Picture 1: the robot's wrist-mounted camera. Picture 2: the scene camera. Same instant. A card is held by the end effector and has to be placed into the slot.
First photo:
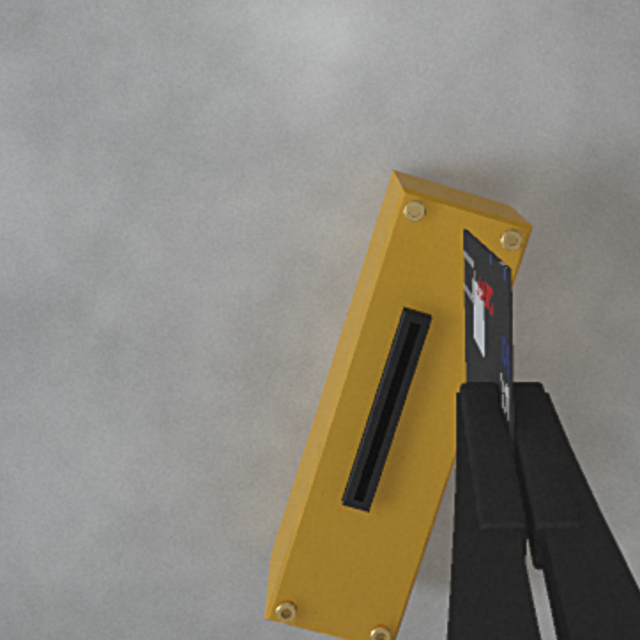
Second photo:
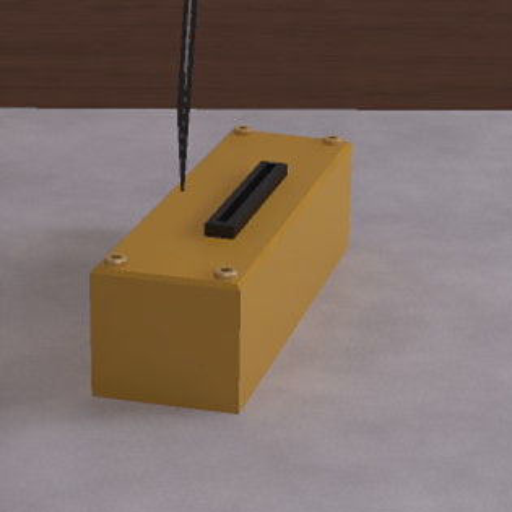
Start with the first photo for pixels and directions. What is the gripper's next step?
Tilt the card's back end 7° further from the camera, pivoting on its tip. Turn it 18° clockwise, as seen from its back end. Shift the card 27.9 mm to the left and 24.4 mm further from the camera. Then guide it straight in.
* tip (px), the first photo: [466, 330]
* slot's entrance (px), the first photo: [386, 413]
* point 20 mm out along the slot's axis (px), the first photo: [391, 441]
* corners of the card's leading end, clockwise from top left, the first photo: [463, 234], [466, 234], [469, 426], [466, 426]
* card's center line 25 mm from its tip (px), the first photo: [476, 349]
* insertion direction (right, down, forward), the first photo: [-0.06, -0.11, 0.99]
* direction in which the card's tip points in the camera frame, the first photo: [0.00, 0.00, 1.00]
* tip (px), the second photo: [180, 149]
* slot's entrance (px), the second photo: [247, 191]
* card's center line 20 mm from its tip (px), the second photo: [184, 79]
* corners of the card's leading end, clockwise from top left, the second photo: [176, 111], [180, 112], [184, 189], [180, 189]
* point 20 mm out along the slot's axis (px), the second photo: [248, 125]
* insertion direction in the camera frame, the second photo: [-0.07, 0.91, 0.40]
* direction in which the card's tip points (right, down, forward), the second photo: [-0.15, 0.86, 0.49]
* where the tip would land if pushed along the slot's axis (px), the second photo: [180, 226]
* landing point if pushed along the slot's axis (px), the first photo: [455, 307]
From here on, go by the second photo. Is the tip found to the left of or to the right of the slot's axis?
left
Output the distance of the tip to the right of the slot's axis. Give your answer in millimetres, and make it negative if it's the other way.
-18.8
